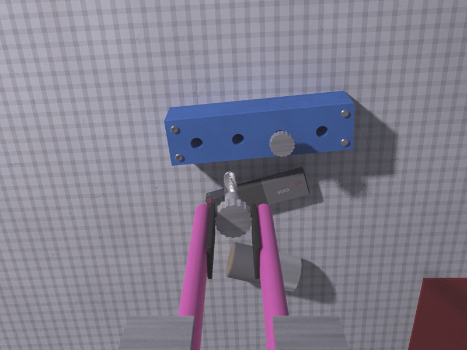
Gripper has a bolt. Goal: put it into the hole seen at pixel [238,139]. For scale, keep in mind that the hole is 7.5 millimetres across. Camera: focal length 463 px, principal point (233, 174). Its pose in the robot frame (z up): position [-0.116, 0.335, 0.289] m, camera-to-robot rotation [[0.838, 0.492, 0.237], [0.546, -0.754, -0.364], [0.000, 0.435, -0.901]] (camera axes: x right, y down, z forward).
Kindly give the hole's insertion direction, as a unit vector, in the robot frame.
[0.00, 0.00, -1.00]
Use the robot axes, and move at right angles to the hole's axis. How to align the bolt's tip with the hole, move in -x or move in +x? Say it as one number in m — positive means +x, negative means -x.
+0.0096
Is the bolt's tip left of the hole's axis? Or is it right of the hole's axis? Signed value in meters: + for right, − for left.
-0.0043
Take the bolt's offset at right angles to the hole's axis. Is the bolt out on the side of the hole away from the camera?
No
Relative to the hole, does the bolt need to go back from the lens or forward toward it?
Back from the lens, 10.9 mm.
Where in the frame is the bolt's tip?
(230, 177)
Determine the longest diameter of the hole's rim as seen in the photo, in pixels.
12 px
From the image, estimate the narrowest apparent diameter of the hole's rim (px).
11 px
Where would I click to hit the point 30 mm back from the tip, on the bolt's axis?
(232, 209)
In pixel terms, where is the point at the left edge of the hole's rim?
(232, 139)
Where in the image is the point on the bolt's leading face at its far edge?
(230, 183)
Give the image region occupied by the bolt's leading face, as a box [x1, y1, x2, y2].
[223, 171, 236, 183]
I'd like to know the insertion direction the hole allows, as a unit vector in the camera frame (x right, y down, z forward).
[0.00, -0.43, 0.90]
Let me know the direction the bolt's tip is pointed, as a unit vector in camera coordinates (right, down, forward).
[-0.04, -0.42, 0.91]
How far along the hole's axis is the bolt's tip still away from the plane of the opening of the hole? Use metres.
0.0741 m
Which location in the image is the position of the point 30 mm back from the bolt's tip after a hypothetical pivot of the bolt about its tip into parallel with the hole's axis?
(229, 210)
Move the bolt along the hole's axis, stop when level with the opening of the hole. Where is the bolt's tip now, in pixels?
(230, 122)
